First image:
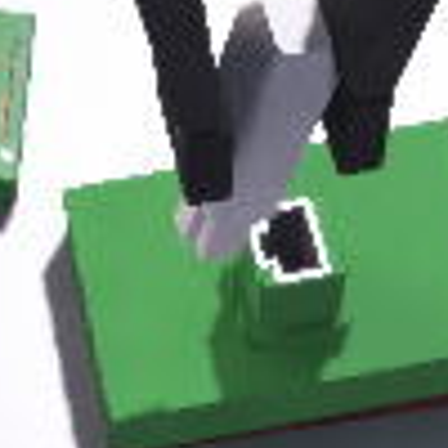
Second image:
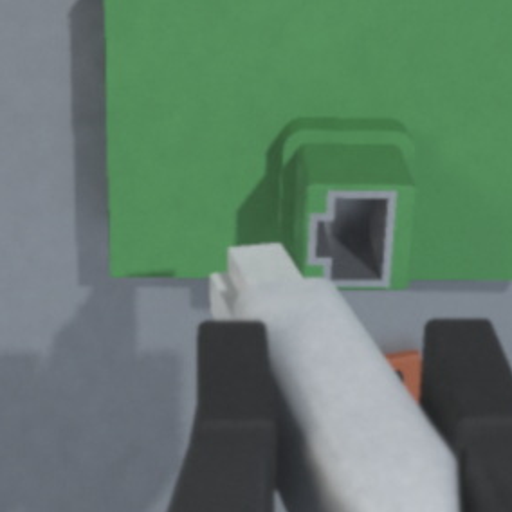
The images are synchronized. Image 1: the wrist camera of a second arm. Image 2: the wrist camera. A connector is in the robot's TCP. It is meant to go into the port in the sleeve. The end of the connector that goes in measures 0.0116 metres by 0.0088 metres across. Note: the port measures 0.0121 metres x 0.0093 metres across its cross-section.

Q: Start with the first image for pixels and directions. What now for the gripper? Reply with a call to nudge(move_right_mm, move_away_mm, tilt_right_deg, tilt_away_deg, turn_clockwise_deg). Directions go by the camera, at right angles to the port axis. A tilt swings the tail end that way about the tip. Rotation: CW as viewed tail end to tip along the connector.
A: nudge(13.5, 5.4, -11, -5, 1)
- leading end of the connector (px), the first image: (210, 227)
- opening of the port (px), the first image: (293, 240)
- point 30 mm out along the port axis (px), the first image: (302, 151)
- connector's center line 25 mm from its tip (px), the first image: (245, 144)
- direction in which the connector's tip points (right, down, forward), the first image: [-0.13, 0.63, 0.77]
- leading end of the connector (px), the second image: (253, 287)
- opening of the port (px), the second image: (358, 239)
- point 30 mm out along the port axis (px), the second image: (388, 350)
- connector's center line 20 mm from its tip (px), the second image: (296, 363)
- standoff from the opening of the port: 12 mm
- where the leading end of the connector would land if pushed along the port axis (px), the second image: (249, 245)
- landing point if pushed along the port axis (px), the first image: (209, 261)

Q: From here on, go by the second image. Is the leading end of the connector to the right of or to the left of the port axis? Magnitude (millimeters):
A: left, 14 mm

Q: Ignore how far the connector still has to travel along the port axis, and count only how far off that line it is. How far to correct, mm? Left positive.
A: -14 mm
